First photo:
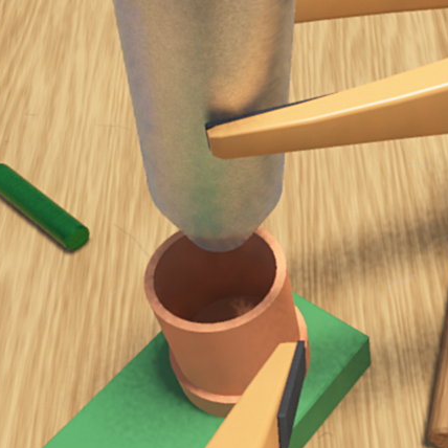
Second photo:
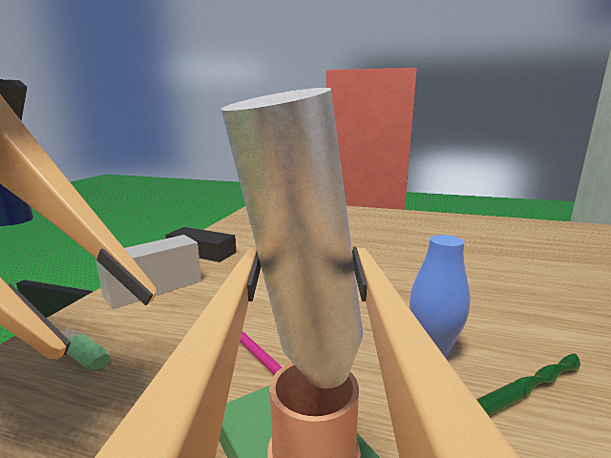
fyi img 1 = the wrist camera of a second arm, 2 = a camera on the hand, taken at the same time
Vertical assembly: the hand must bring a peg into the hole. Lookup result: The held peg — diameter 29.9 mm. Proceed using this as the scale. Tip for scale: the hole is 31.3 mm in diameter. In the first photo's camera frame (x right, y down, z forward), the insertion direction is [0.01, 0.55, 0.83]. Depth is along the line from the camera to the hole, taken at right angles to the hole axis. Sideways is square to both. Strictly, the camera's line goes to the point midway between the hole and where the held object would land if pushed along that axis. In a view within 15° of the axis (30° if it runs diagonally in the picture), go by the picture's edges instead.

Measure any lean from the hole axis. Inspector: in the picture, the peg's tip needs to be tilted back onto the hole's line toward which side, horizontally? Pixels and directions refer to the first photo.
Right
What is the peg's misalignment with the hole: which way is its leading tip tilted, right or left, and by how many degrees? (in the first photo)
Left, 7.2 degrees
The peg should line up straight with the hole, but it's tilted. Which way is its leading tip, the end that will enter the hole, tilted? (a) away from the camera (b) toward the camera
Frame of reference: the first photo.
a
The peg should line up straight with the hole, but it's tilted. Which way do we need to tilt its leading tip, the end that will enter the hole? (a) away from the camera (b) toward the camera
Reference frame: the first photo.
b
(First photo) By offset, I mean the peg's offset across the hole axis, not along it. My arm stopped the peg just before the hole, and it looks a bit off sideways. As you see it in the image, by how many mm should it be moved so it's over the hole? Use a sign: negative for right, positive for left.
+4.4 mm
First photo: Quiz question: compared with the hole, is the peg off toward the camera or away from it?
Away from it
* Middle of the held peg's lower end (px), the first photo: [219, 224]
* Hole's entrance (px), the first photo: [215, 272]
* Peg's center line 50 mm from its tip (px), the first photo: [210, 75]
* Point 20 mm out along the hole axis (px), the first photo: [198, 220]
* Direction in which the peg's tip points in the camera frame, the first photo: [-0.17, 0.46, 0.87]
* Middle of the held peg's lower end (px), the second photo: [328, 371]
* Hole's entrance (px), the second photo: [314, 386]
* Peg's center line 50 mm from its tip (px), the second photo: [306, 259]
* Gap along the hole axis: 10.9 mm
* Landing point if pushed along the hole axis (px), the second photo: [327, 394]
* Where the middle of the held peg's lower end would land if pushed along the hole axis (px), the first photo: [227, 251]
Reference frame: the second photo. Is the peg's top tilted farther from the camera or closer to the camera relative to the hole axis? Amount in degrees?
Closer, 7.3 degrees
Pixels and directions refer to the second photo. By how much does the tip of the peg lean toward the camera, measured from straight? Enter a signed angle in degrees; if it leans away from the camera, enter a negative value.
-7.3°
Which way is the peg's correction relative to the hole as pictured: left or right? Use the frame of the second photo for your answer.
Left
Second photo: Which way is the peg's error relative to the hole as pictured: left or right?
Right
